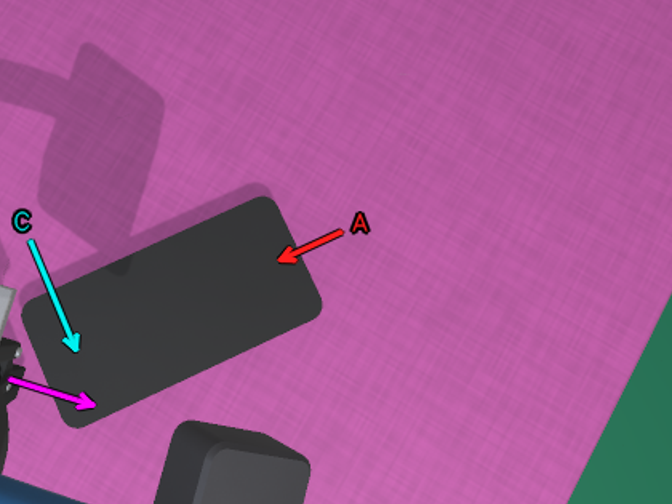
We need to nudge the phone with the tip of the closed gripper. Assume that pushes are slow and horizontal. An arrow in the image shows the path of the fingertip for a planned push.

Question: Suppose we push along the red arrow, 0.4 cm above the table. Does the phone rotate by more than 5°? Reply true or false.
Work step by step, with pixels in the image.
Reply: The push goes from [340, 232] to [280, 259].
In the image, it goes mostly left.
The center of mass is at [172, 309].
The push's line passes through the center of mass.
Pushing left, through the center of mass, slides it with almost no turn.
Answer: false
